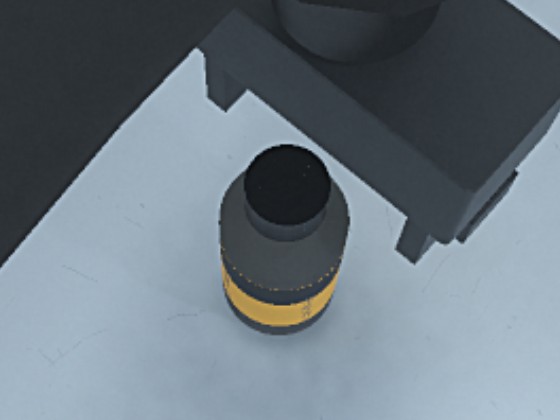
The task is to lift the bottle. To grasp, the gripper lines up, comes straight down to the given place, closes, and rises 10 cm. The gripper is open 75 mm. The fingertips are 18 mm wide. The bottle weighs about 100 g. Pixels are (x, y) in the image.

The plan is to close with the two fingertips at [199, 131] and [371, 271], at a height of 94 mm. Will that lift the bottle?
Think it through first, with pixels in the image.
Way in: clear.
The fingers overlap it by 12 mm from their tips.
Width at the pads: 27 mm
Once gripped, the pads press on it head-on.
Weight: about 100 g
Center of mass: [281, 245], 1 mm horizontally from the middle of where it's gripped
The pads can hold that.
Answer: Yes.
